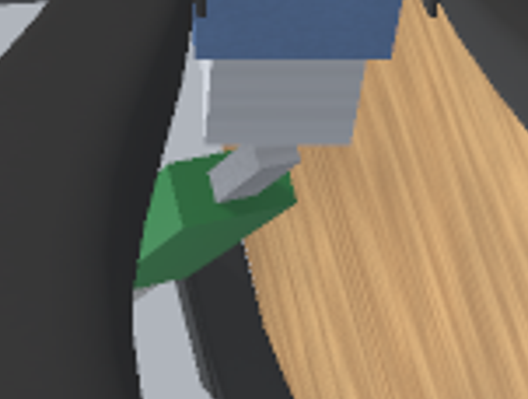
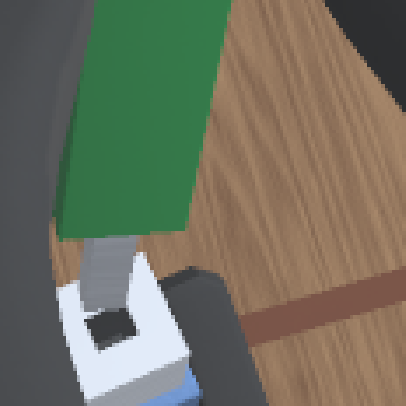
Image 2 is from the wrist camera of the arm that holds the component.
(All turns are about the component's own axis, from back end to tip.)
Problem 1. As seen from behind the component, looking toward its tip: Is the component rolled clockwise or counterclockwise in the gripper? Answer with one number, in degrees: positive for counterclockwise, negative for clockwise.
8

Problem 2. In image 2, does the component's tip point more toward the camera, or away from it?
Away

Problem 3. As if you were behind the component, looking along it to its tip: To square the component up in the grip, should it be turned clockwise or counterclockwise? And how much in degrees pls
Clockwise, 8 degrees
